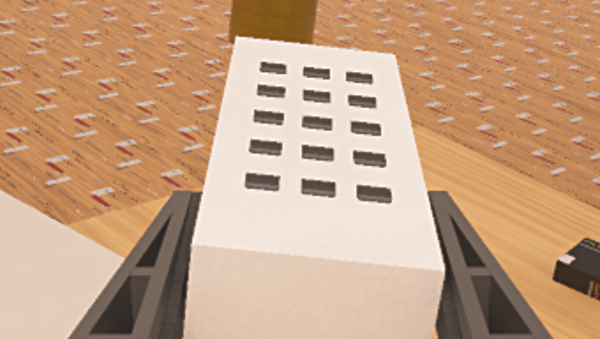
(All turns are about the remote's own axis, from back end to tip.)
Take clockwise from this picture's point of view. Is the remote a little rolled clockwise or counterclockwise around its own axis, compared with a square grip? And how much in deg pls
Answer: Clockwise, 7°
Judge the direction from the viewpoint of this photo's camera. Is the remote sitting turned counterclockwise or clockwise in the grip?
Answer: Clockwise
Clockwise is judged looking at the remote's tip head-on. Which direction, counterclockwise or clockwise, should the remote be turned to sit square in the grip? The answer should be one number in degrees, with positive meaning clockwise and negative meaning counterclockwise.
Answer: 7
